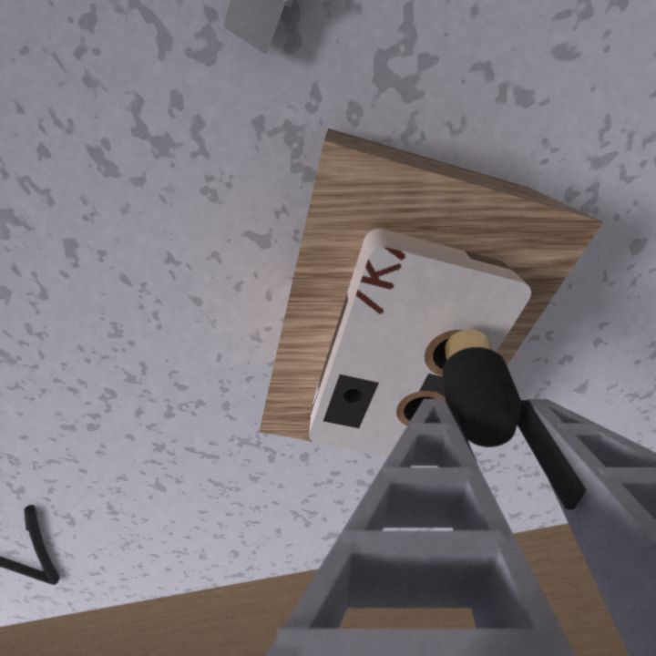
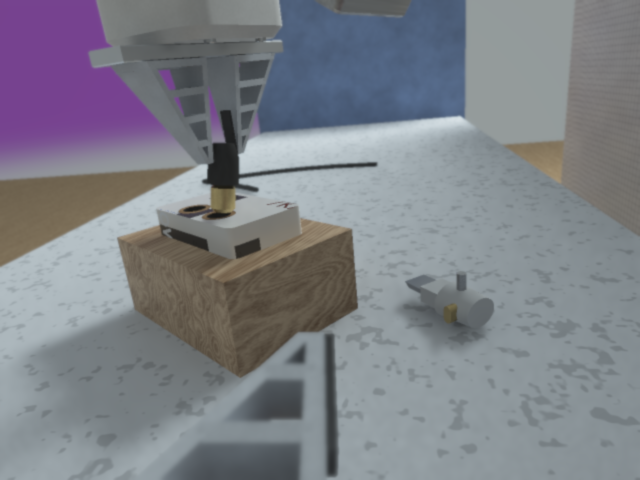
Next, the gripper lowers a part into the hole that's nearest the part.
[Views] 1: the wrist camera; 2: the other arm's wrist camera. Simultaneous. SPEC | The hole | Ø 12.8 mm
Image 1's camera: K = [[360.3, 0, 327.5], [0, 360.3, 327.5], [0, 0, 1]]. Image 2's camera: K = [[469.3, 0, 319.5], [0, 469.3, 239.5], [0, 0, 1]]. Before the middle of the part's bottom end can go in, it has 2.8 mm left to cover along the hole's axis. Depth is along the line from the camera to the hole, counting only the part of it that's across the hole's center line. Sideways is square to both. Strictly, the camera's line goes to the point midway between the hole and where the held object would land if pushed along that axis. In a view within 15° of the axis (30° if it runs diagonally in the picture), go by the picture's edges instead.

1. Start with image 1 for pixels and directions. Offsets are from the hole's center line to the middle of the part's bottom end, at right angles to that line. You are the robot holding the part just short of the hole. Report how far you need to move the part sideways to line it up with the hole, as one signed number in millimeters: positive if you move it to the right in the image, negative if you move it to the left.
-4.5 mm

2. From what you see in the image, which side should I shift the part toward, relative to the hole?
The left

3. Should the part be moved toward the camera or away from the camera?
away from the camera

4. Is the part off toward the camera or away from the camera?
toward the camera

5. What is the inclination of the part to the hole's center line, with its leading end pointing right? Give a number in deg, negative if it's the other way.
7

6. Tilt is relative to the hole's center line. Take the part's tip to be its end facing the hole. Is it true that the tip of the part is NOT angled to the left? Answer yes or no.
yes

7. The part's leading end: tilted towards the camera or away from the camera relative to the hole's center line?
Away

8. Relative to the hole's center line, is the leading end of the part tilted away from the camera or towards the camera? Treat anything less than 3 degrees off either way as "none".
Away

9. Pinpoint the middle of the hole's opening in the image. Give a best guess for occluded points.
[453, 354]

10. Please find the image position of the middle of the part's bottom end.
[467, 345]

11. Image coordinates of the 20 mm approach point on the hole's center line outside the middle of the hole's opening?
[474, 400]

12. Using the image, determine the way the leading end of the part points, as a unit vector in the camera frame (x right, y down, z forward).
[0.20, -0.47, 0.86]

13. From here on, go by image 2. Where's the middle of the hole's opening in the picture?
[218, 214]

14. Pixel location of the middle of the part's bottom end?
[222, 211]

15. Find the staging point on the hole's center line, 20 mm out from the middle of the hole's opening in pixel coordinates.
[212, 177]

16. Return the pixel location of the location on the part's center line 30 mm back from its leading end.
[223, 151]

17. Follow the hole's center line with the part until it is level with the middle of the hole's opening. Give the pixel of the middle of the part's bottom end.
[223, 216]

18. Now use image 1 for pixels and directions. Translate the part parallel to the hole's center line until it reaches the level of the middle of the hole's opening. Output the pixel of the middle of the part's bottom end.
[464, 339]
